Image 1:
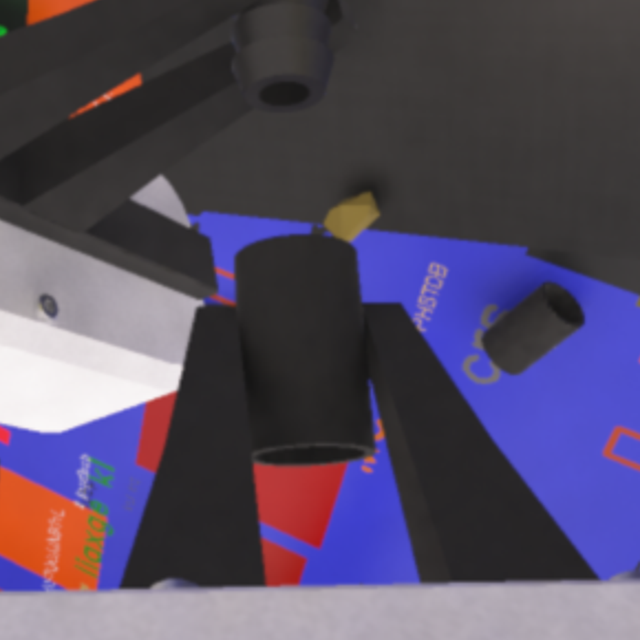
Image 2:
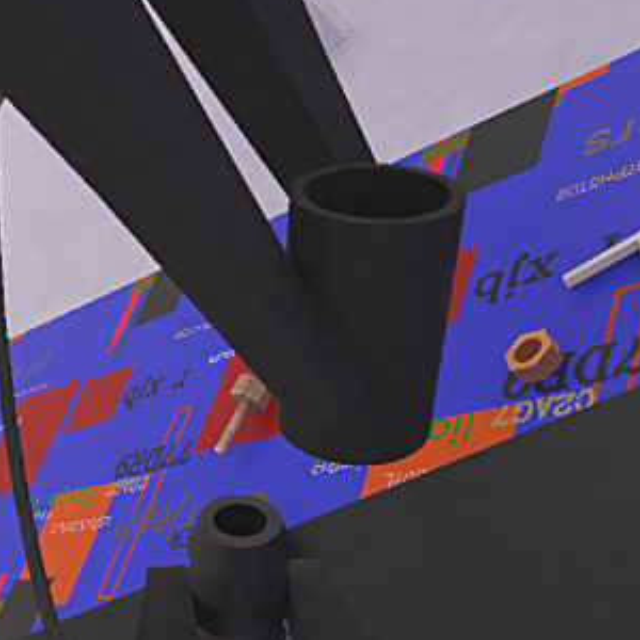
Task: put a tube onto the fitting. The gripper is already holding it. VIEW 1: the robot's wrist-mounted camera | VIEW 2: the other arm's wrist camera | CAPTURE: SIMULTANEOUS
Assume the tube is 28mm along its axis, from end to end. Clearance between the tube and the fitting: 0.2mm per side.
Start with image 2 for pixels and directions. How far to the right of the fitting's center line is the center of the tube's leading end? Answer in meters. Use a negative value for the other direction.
0.013

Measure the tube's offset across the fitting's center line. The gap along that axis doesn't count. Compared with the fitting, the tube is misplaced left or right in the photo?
Right

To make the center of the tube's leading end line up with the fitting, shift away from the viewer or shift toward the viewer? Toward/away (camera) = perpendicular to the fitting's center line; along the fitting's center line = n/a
Away

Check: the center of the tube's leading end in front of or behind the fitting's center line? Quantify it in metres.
In front, 0.004 m

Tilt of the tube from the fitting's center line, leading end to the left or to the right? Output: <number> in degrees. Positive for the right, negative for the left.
0

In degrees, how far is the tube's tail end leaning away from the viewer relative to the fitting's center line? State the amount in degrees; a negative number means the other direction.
1
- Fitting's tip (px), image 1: [284, 94]
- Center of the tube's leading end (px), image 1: [295, 255]
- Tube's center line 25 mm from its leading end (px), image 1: [307, 432]
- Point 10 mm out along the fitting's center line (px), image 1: [288, 160]
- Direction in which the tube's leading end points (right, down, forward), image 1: [-0.03, -0.92, 0.39]
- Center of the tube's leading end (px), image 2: [352, 424]
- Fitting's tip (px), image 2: [240, 520]
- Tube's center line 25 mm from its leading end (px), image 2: [373, 220]
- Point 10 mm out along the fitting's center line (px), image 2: [242, 458]
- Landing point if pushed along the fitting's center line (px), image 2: [339, 547]
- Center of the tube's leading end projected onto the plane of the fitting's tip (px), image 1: [287, 136]

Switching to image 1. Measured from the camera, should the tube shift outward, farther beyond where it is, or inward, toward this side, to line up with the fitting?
Inward

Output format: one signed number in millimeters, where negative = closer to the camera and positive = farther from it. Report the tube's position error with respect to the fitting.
13
